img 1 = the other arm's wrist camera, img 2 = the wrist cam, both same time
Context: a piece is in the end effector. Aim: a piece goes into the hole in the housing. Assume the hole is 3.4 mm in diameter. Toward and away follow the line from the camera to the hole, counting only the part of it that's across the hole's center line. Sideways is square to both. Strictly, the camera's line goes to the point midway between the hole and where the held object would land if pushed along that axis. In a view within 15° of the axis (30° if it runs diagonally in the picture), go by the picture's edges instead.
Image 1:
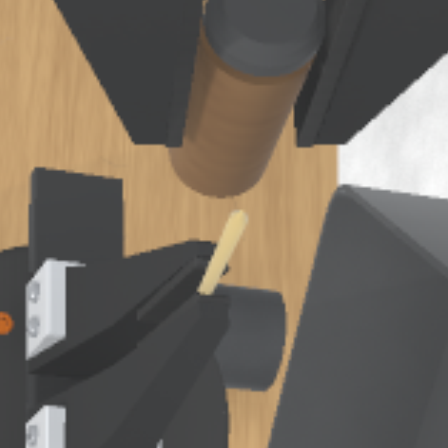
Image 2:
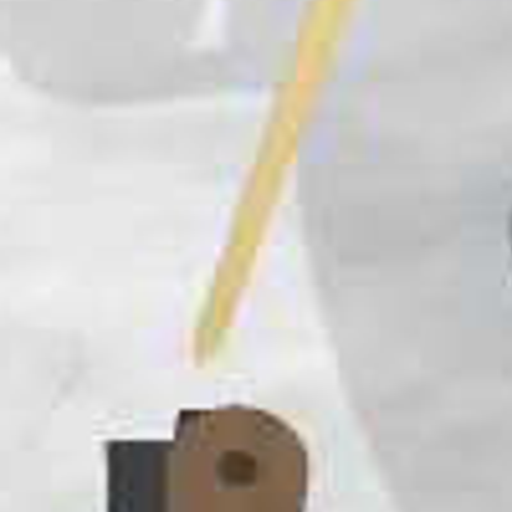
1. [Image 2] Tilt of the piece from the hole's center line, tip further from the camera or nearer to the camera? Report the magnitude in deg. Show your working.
If it were straight, the piece would be seen about 31° from end-on
It's seen about 37° from end-on
Its tail end leans 37 - 31 = 6° further from the camera, so its tip points nearer to the camera
Final answer: 6 degrees nearer
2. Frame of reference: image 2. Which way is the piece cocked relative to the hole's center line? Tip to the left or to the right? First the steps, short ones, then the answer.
Tip at [199, 365]
30 mm back along its center line: [289, 110]
If it were straight, that would be at [208, 131]
The difference has a component of 80.4 px to the right
At about 14.99 px/mm, that's 80.4 / 14.99 = 5.4 mm
Its tail end leans asin(5.4 / 30) = 10° that way, so its tip points to the left
Final answer: left
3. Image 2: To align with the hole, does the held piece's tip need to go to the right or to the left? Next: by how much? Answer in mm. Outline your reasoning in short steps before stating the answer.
Tip at [199, 365], hole at [237, 467]
Gap along the axis ≈ 8.9 mm
Pushed straight in, it lands at [197, 421]
Its miss has a component of 43.3 px to the left
Scale that way ≈ 12.26 px/mm
Offset = 43.3 / 12.26 = 3.5 mm
Final answer: 3.5 mm right
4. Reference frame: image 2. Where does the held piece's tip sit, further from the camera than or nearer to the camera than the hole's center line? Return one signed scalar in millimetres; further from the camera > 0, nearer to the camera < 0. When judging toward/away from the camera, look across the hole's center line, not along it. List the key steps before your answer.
Image 2: tip at [199, 365], hole at [237, 467]
Image 1: tip at [241, 211], hole at [218, 152]
Let g be the gap along the axis, d the offset away from image 2's camera, and s the offset to the right in image 2
s ≈ -3.5 mm
In image 2 it looks 7.7 mm out along the axis: 0.48 g + 0.88 d + 0.02 s = 7.7
In image 1 it looks 5.8 mm out along the axis: 0.49 g - 0.34 d - 0.8 s = 5.8
Solving: g = 8.9 mm, d = 4.0 mm
Final answer: 4.0
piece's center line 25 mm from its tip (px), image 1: [221, 256]
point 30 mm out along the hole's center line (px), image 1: [182, 254]
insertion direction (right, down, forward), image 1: [0.06, -0.27, -0.96]
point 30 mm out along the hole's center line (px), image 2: [253, 259]
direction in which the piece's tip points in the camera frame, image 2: [-0.19, 0.55, 0.81]
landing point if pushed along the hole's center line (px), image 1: [256, 178]
